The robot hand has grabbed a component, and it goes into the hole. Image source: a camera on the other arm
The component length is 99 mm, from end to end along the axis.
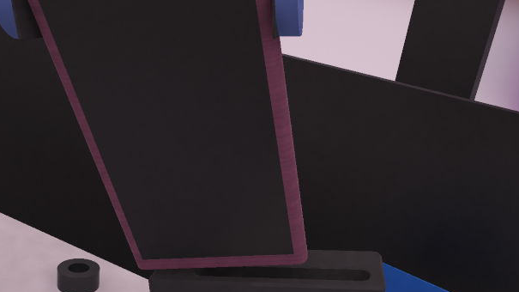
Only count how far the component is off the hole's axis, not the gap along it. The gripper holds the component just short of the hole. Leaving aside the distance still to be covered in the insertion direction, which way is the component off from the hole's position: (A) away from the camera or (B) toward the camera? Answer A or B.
A
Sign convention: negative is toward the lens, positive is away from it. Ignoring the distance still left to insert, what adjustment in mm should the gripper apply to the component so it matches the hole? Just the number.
-2.0
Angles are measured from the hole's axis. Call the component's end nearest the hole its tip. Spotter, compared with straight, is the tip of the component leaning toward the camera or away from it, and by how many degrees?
Away from the camera, 18°
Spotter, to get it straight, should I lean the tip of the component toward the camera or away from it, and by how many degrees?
Toward the camera, 18°
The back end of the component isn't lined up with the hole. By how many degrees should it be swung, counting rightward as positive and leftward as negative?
+7°
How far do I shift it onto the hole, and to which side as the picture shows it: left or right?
18.9 mm to the right
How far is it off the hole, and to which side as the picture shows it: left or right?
18.9 mm to the left
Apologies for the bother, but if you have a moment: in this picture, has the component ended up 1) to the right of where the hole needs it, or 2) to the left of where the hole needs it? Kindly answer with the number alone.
2
